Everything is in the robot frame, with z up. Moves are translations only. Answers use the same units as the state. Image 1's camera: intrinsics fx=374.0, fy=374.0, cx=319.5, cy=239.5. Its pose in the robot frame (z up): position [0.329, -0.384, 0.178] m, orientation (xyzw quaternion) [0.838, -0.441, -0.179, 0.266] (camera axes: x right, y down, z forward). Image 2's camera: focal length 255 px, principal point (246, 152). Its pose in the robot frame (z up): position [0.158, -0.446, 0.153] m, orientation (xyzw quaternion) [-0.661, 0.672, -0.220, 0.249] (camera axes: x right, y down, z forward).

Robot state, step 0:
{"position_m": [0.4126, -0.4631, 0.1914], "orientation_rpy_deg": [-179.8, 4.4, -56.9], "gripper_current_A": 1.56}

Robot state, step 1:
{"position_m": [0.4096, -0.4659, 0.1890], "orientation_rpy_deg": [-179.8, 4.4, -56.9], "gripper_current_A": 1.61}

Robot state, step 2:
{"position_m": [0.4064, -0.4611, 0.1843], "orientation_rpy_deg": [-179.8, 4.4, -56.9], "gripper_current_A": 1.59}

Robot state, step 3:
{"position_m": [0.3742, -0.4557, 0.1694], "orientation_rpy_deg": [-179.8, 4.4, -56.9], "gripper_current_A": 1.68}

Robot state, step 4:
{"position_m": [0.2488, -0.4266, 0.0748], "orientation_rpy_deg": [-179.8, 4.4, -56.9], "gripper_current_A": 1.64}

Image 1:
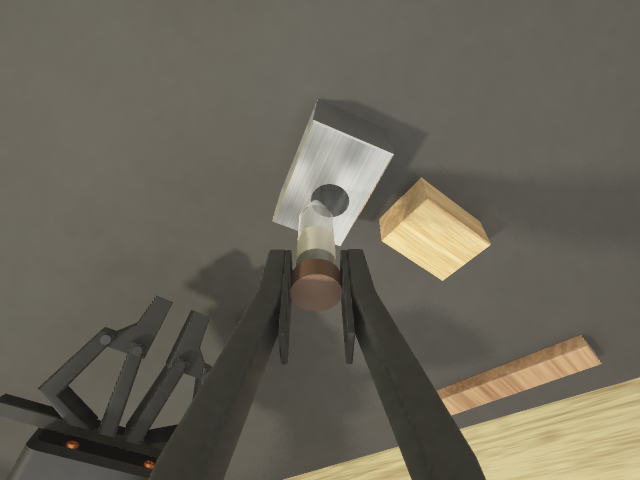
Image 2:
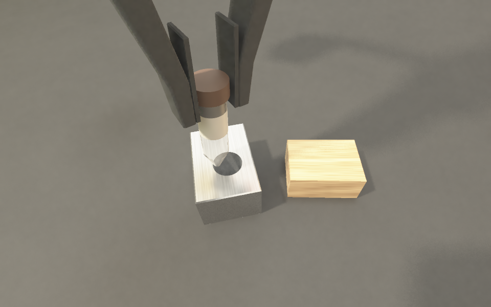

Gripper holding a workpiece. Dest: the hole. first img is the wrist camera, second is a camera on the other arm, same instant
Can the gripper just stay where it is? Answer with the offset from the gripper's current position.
[0.0000, 0.0000, 0.0000]
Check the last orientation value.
[-179.8, 4.4, -56.9]
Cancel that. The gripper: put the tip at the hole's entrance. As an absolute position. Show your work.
Now at [0.2488, -0.4266, 0.0748]
Move by [0.0028, -0.0056, -0.0034]
x: 0.2488 + 0.0028 = 0.2516
y: -0.4266 - 0.0056 = -0.4322
z: 0.0748 - 0.0034 = 0.0714
Final answer: [0.2516, -0.4322, 0.0714]
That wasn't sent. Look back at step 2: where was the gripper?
[0.4064, -0.4611, 0.1843]
